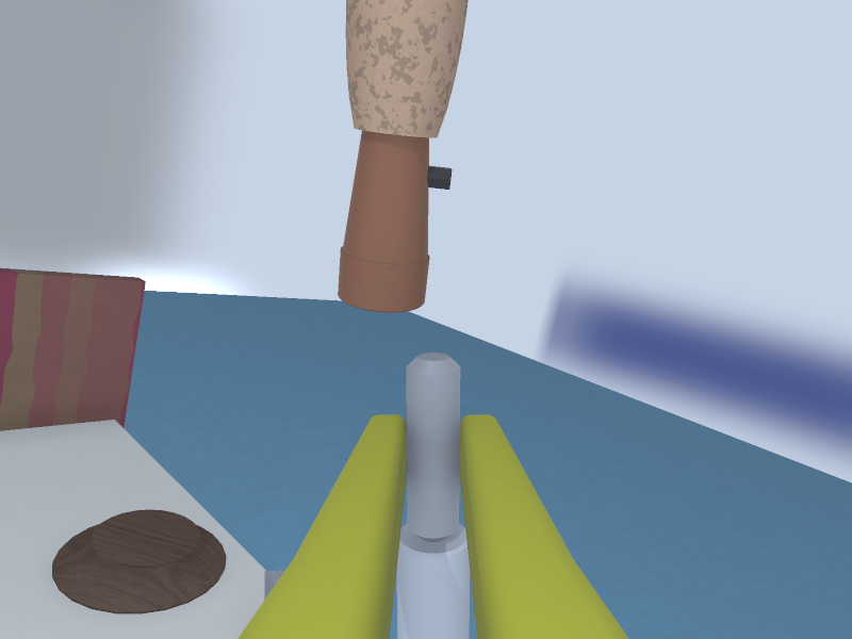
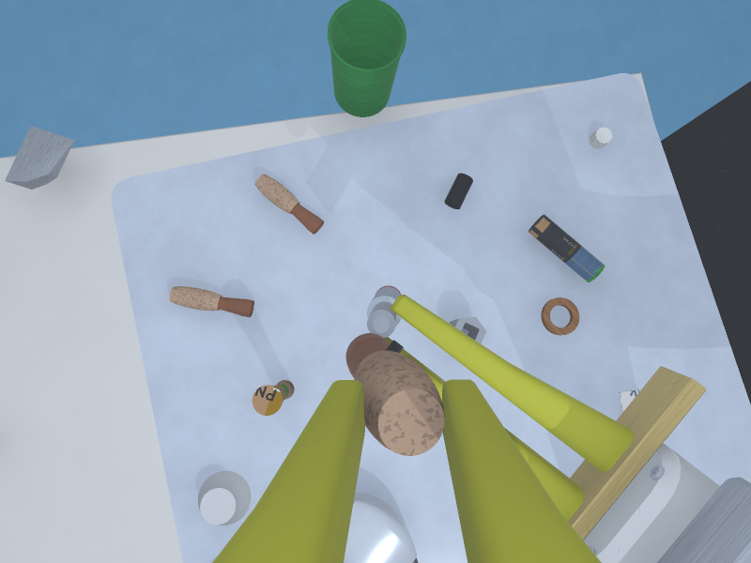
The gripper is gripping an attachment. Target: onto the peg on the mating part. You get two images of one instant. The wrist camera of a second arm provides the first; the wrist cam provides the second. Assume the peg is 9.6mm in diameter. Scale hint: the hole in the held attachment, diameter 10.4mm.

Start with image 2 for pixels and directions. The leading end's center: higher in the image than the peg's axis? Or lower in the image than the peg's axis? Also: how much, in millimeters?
lower, 8.5 mm
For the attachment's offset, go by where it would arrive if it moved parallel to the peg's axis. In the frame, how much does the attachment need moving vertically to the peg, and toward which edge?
8.5 mm, toward the top edge
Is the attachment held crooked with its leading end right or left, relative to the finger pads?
left
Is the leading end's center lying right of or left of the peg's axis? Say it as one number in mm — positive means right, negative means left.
-3.3
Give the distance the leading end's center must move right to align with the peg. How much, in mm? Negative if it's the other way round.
3.3
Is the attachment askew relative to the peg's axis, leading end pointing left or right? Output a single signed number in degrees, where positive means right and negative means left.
-10
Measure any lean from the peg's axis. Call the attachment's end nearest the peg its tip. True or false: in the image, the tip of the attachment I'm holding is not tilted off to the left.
False
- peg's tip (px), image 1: (433, 356)
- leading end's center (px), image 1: (381, 298)
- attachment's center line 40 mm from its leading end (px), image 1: (403, 43)
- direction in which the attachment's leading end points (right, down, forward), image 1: [-0.11, 0.94, 0.32]
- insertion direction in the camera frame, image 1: [0.00, 0.98, 0.18]
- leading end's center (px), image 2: (369, 356)
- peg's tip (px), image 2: (381, 324)
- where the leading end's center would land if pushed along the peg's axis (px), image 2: (371, 350)
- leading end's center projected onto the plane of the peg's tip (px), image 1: (382, 360)
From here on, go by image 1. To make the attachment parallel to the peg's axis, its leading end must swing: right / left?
right
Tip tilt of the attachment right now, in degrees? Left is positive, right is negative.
+6°
